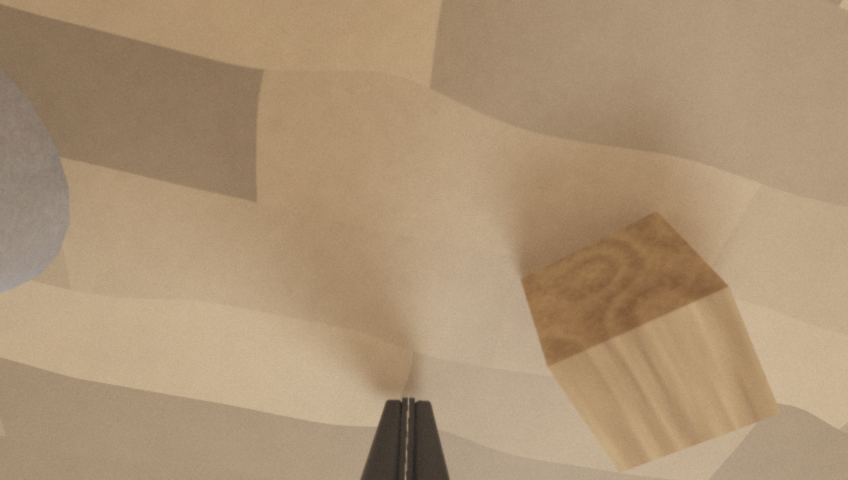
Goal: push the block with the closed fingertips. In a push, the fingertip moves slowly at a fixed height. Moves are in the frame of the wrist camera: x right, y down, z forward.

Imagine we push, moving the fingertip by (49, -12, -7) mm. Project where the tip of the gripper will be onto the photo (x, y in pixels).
(602, 379)

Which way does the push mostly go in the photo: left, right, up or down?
right

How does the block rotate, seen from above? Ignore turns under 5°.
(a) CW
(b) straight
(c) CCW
c
